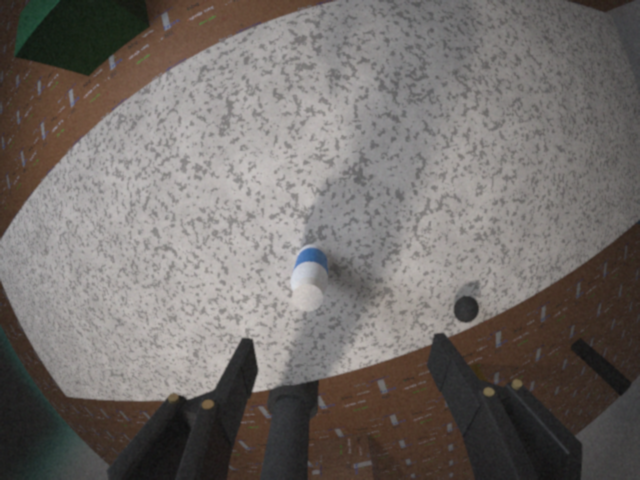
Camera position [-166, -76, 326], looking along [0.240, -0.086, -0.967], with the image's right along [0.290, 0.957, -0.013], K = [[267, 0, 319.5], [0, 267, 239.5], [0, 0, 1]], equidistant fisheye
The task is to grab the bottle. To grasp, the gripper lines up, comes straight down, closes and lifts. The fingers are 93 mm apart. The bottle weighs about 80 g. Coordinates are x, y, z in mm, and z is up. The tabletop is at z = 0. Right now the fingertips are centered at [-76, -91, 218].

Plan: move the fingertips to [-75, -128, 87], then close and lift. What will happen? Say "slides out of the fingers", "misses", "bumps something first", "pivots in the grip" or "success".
success
